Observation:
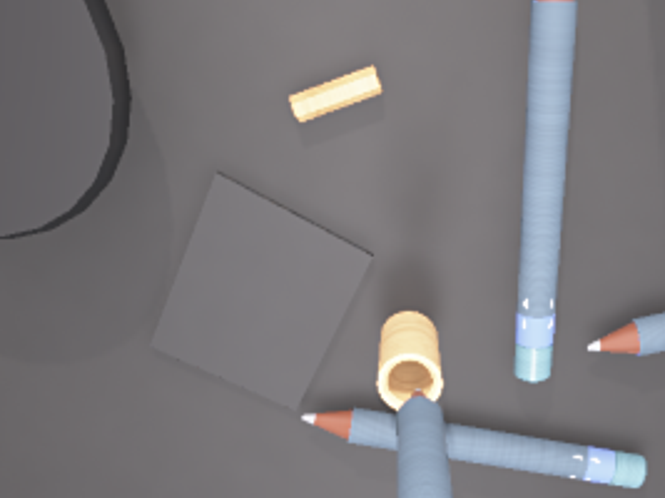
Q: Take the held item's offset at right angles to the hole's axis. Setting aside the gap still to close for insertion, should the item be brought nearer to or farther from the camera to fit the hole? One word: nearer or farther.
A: farther

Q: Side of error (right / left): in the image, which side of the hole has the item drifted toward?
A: Right

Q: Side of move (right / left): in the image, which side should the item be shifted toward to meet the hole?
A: Left

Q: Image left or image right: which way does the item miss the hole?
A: Image right
